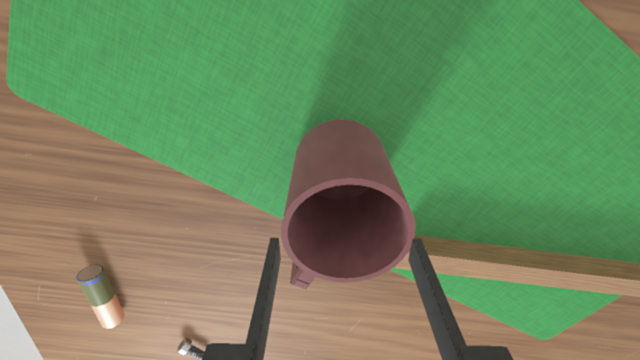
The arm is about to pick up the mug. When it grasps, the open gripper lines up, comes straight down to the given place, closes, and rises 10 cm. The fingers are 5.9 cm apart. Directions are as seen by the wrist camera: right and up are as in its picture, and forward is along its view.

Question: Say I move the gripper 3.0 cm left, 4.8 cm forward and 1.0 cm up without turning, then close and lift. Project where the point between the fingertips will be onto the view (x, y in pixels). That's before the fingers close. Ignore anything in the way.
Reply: (289, 214)

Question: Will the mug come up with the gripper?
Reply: Yes.
